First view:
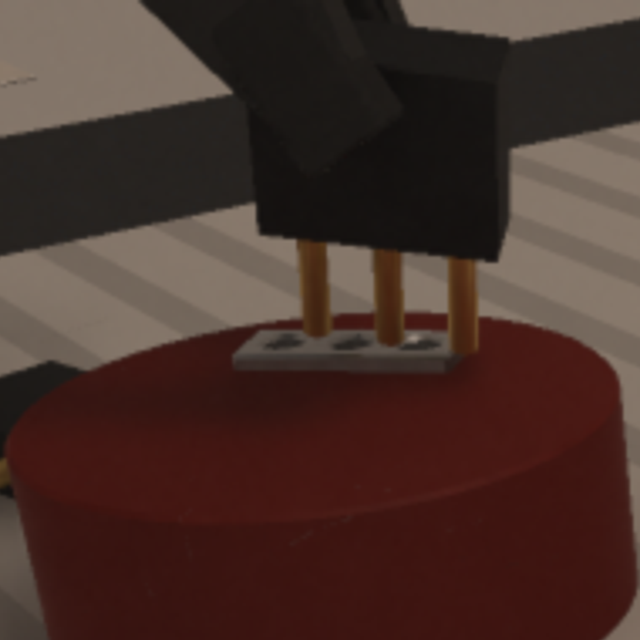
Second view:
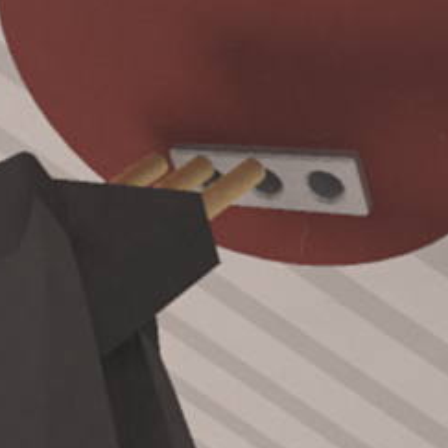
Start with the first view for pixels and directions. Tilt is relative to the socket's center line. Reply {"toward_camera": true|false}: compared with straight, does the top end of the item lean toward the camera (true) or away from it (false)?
{"toward_camera": true}
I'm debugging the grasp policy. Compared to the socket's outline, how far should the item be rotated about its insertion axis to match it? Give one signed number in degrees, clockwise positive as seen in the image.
7°
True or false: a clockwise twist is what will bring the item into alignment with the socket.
True
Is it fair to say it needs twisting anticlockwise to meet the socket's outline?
No
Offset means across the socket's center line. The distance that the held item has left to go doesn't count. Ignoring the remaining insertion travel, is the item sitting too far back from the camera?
No.
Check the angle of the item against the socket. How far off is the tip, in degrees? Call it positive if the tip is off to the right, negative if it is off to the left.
-5°
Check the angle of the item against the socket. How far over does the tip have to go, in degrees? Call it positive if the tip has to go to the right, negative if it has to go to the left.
+5°
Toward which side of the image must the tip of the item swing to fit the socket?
Right
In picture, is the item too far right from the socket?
Yes
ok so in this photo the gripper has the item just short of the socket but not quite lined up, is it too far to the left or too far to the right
too far to the right
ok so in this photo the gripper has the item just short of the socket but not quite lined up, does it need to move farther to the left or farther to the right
farther to the left
